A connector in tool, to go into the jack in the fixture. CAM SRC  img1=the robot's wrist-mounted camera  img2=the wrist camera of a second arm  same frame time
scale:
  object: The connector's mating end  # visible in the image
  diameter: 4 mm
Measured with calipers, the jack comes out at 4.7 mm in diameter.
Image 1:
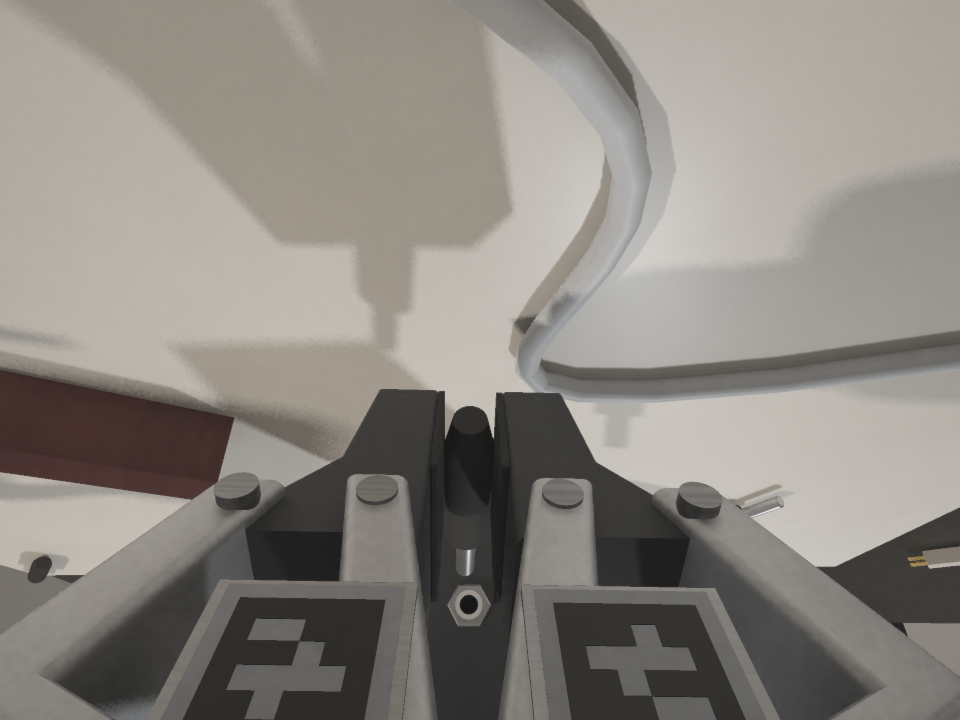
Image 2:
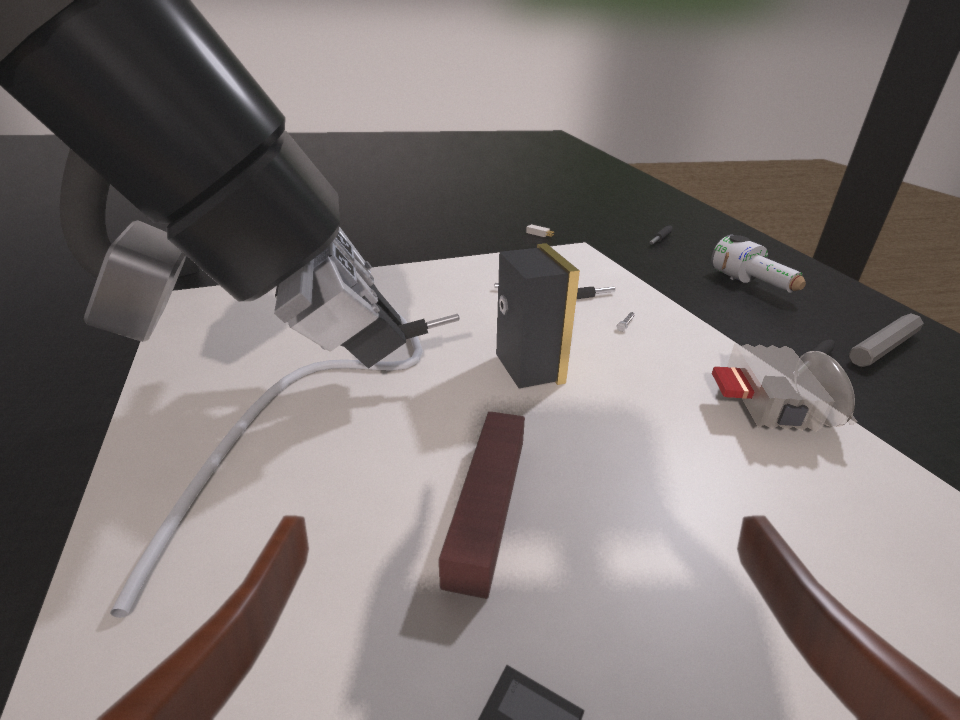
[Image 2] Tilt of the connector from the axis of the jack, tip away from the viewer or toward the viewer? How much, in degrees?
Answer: toward, 9 degrees
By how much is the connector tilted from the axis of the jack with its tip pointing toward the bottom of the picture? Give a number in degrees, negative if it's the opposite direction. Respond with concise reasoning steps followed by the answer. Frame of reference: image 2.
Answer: Tip at [459, 316]
20 mm back along its center line: [422, 326]
If it were straight, that would be at [422, 322]
The difference has a component of 4.8 px toward the bottom of the picture
At about 1.92 px/mm, that's 4.8 / 1.92 = 2.5 mm
Its tail end leans asin(2.5 / 20) = 7° that way, so its tip points toward the top of the picture
Answer: -7
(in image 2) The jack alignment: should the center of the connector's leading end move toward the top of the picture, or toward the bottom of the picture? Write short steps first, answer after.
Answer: Tip at [459, 316], jack at [502, 305]
Gap along the axis ≈ 24.0 mm
Pushed straight in, it lands at [501, 310]
Its miss has a component of 5.6 px toward the bottom of the picture
Scale that way ≈ 1.85 px/mm
Offset = 5.6 / 1.85 = 3.0 mm
Answer: up
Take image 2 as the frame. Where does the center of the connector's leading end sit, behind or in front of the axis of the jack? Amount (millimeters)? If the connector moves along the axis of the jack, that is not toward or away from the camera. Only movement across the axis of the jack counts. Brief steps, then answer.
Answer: Tip at [459, 316], jack at [502, 305]
Gap along the axis ≈ 24.0 mm
Pushed straight in, it lands at [501, 310]
Its miss has a component of 1.3 px away from the viewer
Scale that way ≈ 0.59 px/mm
Offset = 1.3 / 0.59 = 2.2 mm
Answer: behind, 2.2 mm
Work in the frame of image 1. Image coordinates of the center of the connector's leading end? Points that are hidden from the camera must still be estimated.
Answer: [464, 567]
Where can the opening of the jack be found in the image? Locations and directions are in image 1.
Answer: [468, 604]
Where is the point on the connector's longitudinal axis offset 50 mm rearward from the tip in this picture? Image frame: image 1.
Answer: [469, 434]
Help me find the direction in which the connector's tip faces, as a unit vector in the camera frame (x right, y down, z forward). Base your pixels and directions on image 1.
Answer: [-0.03, 0.68, 0.73]
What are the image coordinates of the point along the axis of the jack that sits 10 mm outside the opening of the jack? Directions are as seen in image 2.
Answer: [484, 307]
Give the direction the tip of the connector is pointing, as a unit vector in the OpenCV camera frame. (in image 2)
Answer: [0.95, -0.27, 0.13]
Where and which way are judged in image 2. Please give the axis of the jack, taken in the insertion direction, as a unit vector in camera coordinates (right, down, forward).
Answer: [0.94, -0.16, 0.29]
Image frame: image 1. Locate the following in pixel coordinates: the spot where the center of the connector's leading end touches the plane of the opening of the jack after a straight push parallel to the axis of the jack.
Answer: [470, 588]
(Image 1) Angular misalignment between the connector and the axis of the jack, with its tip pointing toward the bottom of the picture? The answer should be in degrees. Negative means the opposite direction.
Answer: 11
